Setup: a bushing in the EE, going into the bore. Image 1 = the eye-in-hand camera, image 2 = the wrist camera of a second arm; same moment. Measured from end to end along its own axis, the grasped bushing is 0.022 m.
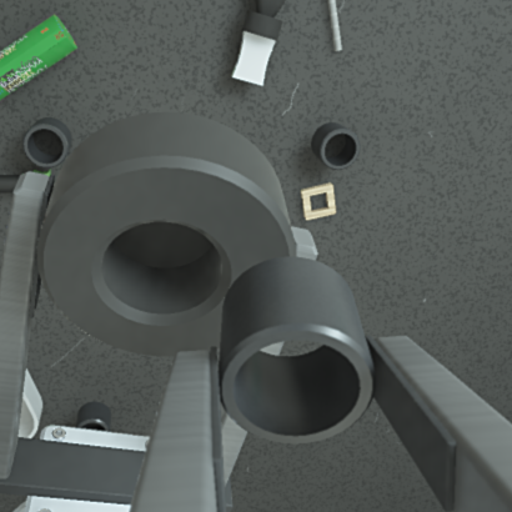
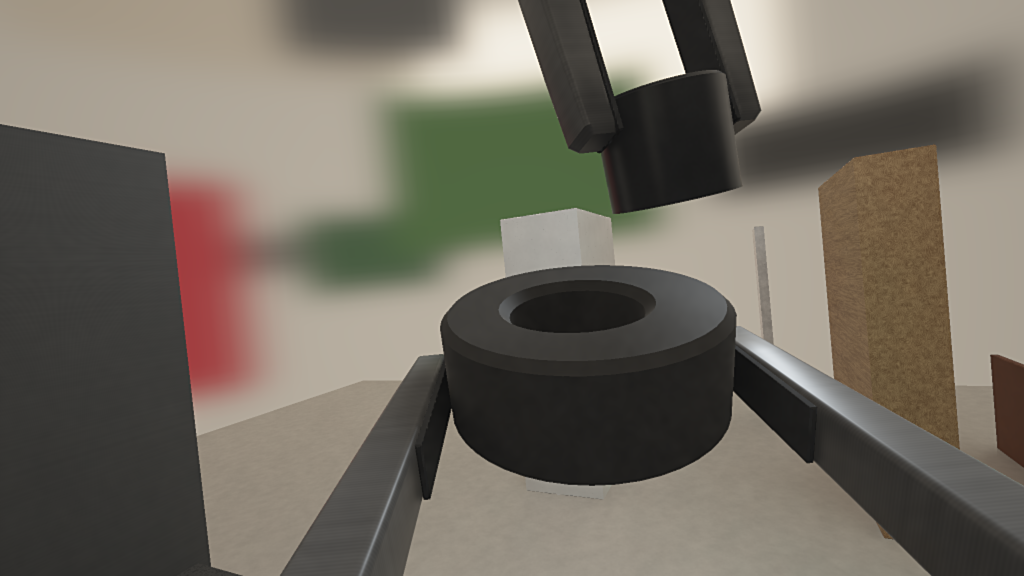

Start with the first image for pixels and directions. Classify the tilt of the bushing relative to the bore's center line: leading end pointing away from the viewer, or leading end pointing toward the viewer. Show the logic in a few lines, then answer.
Leading end at (288, 314)
20 mm back along its center line: (295, 381)
If it were straight, that would be at (304, 395)
The difference has a component of 12.6 px toward the viewer
At about 3.67 px/mm, that's 12.6 / 3.67 = 3.4 mm
Its rear end leans asin(3.4 / 20) = 10° that way, so its leading end points away from the viewer
Answer: Away

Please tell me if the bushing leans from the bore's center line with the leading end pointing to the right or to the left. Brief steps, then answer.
Leading end at (288, 314)
20 mm back along its center line: (295, 381)
If it were straight, that would be at (304, 395)
The difference has a component of 9.6 px to the left
At about 5.83 px/mm, that's 9.6 / 5.83 = 1.6 mm
Its rear end leans asin(1.6 / 20) = 5° that way, so its leading end points to the right
Answer: Right

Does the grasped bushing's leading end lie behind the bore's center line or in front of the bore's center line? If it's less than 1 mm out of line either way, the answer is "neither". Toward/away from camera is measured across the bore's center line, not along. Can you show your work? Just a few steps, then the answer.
The first image: leading end at (288, 314), bore at (162, 276)
The second image: leading end at (674, 200), bore at (575, 302)
Let g be the gap along the axis, d the offset away from the first image's camera, and s the offset to the right in the first image
s ≈ 25.8 mm
In the first image it looks 6.7 mm out along the axis: 0.65 g + 0.75 d - 0.11 s = 6.7
In the second image it looks 20.7 mm out along the axis: 0.94 g - 0.3 d + 0.15 s = 20.7
Solving: g = 17.2 mm, d = -2.2 mm
Answer: In front
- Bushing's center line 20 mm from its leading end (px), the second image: (657, 104)
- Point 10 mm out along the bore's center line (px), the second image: (572, 254)
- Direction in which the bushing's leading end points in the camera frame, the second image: [0.23, 0.96, 0.16]
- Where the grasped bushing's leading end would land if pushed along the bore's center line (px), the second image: (673, 277)
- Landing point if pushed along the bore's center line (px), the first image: (277, 260)
